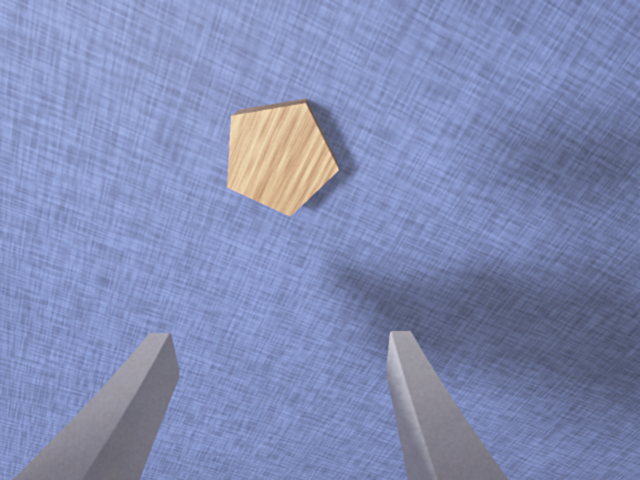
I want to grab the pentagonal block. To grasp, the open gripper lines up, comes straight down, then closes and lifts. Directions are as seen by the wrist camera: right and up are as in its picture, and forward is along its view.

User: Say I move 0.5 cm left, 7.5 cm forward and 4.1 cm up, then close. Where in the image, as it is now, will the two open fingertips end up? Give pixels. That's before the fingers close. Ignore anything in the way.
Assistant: [223, 223] and [350, 222]

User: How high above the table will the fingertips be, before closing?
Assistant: 1.1 cm

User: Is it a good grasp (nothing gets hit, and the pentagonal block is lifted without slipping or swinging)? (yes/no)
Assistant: no

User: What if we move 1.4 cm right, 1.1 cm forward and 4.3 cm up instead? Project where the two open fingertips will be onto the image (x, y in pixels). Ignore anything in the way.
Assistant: [231, 210] and [424, 209]

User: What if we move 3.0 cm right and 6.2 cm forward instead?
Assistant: [294, 313] and [430, 312]

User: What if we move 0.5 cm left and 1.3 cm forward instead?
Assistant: [174, 341] and [364, 340]
